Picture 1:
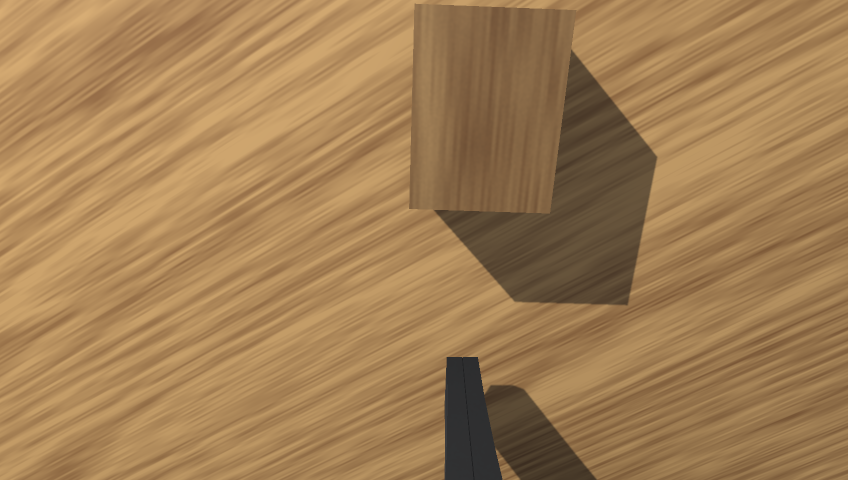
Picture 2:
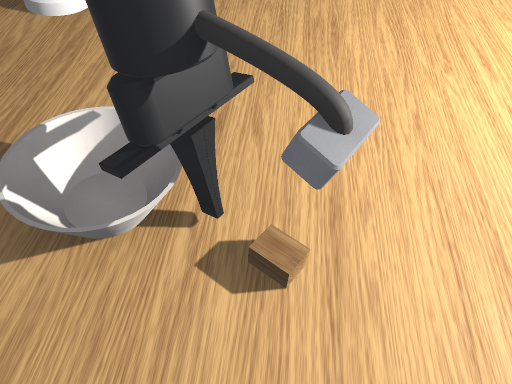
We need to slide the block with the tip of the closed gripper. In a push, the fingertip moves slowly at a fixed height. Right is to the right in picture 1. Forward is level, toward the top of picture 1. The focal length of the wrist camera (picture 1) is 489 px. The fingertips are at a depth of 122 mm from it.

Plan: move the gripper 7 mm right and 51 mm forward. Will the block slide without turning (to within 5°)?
No.

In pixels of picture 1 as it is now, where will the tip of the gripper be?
(500, 176)

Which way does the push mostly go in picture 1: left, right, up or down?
up

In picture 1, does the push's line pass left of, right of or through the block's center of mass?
Right of it

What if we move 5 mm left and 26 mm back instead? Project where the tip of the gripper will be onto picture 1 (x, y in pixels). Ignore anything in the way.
(437, 460)
